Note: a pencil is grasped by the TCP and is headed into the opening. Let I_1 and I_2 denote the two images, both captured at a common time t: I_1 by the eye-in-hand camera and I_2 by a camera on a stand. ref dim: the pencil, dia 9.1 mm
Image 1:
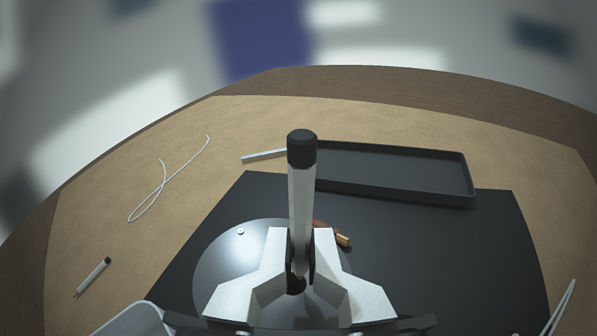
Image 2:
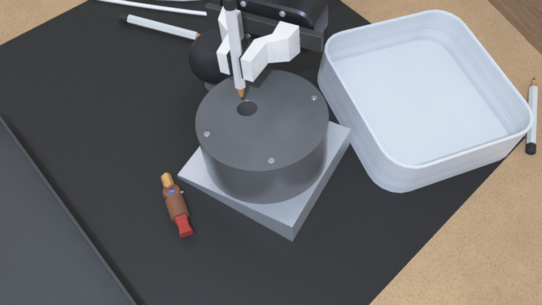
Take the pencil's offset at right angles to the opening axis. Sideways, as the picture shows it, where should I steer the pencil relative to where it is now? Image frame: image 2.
Further right
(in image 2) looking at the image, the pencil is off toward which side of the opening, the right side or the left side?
the left side
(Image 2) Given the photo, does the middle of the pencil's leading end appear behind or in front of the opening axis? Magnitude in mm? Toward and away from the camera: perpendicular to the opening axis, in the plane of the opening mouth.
3 mm behind
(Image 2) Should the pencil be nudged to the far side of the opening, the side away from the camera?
No
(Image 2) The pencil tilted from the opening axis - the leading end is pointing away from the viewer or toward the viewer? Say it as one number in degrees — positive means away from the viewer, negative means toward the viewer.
-2
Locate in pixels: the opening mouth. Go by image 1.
(293, 283)
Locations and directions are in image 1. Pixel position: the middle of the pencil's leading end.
(300, 279)
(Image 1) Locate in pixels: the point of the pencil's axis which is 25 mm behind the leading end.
(300, 261)
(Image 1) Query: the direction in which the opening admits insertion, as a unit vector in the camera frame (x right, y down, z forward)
[-0.01, 0.83, 0.56]
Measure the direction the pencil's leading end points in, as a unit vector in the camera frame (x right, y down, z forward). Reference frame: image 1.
[-0.01, 0.80, 0.60]
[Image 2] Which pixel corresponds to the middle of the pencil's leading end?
(242, 99)
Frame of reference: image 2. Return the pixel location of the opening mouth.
(247, 107)
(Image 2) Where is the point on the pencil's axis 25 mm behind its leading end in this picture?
(239, 76)
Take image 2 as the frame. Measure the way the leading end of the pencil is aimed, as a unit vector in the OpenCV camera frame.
[0.05, 0.63, 0.77]
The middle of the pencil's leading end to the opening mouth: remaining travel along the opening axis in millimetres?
8 mm
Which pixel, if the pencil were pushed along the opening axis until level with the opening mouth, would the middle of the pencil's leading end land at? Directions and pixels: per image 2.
(243, 105)
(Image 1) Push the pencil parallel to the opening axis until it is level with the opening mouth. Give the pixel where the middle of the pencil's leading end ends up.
(299, 284)
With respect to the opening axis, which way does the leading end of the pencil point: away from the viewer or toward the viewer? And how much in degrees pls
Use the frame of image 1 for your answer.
2° away
